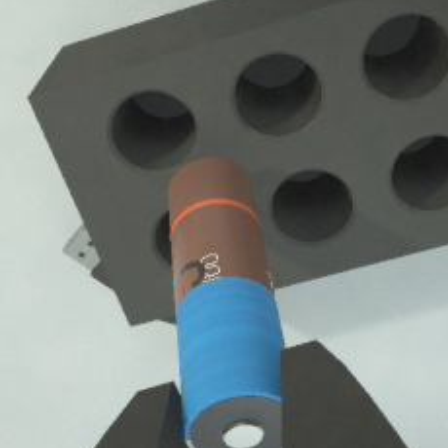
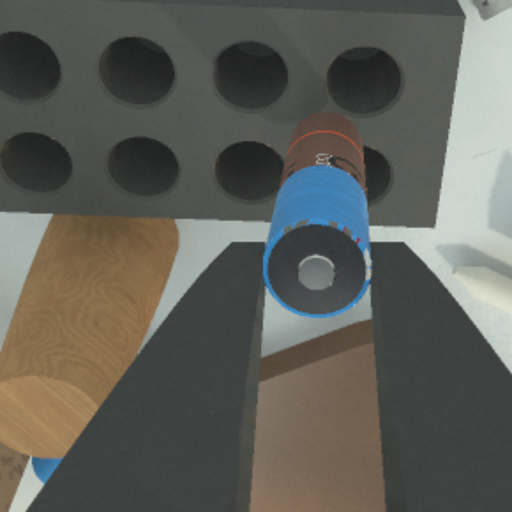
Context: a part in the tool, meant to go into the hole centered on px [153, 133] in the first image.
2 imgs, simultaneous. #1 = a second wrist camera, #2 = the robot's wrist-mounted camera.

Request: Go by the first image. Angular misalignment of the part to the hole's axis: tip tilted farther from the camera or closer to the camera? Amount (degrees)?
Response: Closer, 9.7°
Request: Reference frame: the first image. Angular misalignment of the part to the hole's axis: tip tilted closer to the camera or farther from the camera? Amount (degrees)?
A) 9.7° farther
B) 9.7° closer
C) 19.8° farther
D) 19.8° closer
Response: B
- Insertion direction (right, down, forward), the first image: [0.00, -0.43, 0.90]
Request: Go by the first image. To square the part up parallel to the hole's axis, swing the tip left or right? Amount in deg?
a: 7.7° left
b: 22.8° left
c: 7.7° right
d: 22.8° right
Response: c
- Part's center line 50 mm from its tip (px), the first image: (231, 344)
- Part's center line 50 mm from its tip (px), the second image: (320, 224)
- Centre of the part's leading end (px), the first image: (210, 191)
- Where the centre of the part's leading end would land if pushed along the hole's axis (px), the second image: (325, 131)
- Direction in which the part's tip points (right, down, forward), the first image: [-0.11, -0.59, 0.80]
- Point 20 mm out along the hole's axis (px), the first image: (145, 167)
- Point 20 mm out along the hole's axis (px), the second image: (359, 217)
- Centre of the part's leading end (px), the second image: (326, 146)
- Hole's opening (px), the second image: (356, 177)
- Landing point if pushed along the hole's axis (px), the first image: (211, 176)
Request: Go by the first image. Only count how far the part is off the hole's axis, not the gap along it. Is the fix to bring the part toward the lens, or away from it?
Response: Toward the lens, 9.6 mm.
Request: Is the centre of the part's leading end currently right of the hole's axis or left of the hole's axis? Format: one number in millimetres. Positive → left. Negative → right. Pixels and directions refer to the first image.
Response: -16.0
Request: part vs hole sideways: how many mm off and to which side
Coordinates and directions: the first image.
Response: 16.0 mm, right
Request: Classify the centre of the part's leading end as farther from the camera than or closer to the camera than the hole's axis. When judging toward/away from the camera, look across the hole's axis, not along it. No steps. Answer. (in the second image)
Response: Closer
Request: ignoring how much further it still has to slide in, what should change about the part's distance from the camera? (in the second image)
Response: make it farther
